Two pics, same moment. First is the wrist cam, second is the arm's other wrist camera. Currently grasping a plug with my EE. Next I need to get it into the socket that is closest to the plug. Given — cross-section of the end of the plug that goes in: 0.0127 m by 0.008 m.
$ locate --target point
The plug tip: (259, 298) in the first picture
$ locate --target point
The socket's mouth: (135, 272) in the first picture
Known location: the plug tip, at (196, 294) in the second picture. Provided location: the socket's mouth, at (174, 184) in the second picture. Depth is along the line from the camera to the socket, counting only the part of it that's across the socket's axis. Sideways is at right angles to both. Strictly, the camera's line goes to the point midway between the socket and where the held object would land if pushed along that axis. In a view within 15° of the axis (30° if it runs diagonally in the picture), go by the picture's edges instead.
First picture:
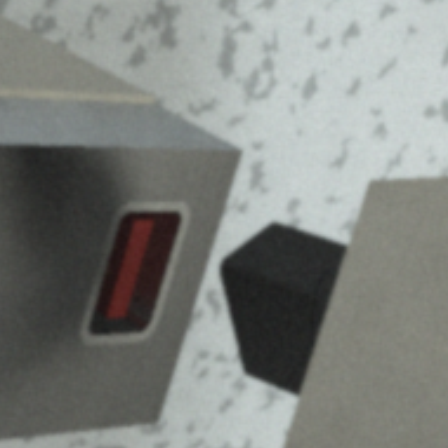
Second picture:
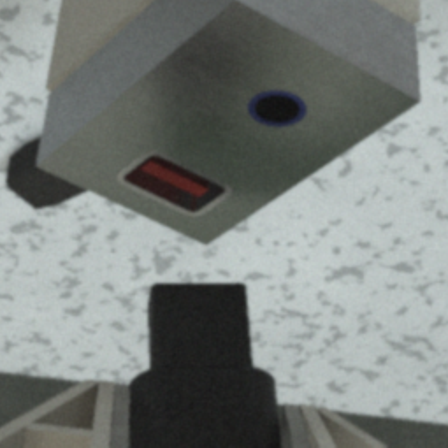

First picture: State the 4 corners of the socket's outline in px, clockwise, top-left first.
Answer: (122, 210), (184, 210), (147, 332), (85, 336)
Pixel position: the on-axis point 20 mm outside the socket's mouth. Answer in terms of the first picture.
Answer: (282, 367)
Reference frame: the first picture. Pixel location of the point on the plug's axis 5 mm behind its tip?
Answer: (302, 314)
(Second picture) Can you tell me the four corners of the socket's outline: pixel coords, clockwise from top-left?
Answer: (120, 178), (153, 152), (229, 189), (194, 213)
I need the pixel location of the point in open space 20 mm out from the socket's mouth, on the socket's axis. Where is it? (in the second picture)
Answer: (162, 312)
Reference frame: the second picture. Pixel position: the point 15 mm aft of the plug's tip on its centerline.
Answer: (202, 406)
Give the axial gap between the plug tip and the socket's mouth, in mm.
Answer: 16 mm
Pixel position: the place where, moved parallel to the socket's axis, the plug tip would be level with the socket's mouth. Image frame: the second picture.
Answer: (203, 195)
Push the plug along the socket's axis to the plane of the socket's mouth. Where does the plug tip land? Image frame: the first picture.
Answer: (144, 227)
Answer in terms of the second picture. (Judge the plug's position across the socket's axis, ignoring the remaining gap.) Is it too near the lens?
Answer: No
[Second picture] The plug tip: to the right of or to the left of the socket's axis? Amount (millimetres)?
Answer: Right, 4 mm
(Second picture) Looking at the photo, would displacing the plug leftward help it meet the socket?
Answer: Yes
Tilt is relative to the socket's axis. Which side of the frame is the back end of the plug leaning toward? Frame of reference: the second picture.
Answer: Right
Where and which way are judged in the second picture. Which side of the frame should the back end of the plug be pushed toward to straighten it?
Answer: Left
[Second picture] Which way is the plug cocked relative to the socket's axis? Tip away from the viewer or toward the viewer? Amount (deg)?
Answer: Toward, 5°
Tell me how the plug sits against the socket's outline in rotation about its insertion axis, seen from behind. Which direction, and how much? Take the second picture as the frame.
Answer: Counterclockwise, 30 degrees
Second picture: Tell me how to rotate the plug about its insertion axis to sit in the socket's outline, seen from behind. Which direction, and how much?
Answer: Clockwise, 30 degrees
